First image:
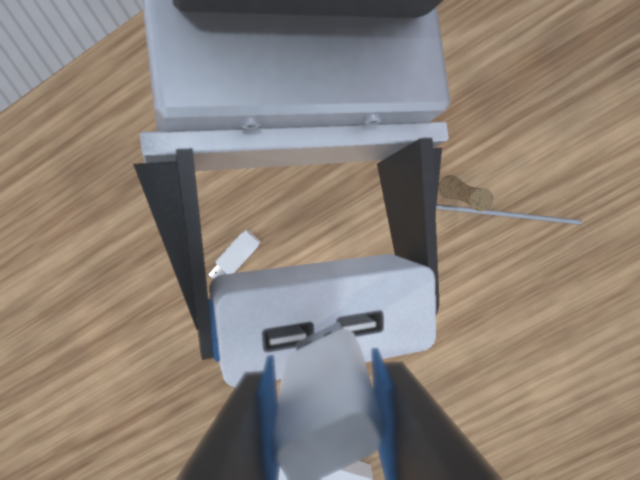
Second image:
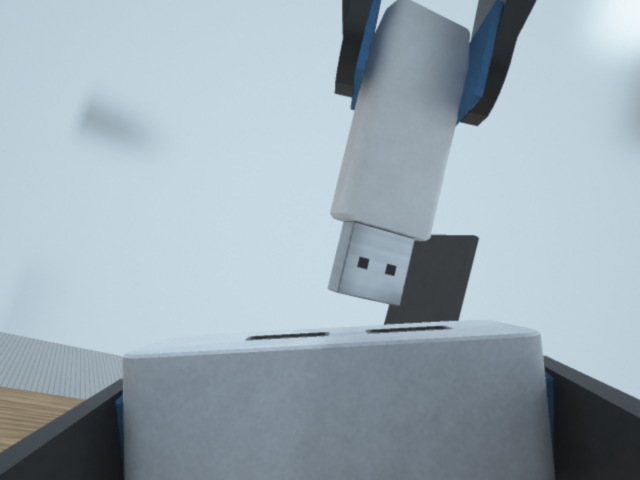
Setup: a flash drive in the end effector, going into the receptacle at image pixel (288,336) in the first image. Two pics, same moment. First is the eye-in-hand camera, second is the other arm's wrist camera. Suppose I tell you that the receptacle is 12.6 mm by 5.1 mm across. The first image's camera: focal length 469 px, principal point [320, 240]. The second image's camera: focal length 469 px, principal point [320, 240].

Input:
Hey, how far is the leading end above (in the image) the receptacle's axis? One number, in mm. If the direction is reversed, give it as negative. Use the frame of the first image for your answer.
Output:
0.6
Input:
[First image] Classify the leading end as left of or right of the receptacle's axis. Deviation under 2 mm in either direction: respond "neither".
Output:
Right
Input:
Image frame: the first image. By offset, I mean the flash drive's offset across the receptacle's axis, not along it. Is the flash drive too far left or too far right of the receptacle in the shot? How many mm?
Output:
Right, 7.1 mm
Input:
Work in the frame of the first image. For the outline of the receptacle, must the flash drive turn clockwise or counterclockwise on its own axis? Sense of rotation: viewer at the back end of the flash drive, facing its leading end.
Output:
Clockwise
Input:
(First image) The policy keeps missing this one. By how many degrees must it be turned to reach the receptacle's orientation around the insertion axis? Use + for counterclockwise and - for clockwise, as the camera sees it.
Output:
-23°
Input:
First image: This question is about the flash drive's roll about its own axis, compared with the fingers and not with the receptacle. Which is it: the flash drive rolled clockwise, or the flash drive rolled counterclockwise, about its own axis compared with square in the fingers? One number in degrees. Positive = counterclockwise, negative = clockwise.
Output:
23
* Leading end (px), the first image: [321, 339]
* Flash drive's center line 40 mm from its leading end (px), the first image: [326, 418]
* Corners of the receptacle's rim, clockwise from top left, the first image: [264, 331], [311, 323], [312, 342], [265, 350]
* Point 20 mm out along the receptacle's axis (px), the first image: [311, 366]
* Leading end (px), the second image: [363, 298]
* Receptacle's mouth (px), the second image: [407, 329]
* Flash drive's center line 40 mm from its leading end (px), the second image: [415, 73]
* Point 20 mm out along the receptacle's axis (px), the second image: [399, 212]
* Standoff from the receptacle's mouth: 5.7 mm
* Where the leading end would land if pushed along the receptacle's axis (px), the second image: [365, 331]
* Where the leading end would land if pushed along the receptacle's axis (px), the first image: [314, 332]
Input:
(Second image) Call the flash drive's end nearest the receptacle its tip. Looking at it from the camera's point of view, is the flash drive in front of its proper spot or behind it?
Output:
front
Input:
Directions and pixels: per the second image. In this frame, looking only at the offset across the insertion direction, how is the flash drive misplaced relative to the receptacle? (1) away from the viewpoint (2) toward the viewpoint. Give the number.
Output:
2
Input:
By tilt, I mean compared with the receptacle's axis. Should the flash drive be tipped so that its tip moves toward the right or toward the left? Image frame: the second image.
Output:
Its tip should move toward the right.
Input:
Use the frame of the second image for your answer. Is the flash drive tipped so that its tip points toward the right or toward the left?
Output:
Its tip points toward the left.
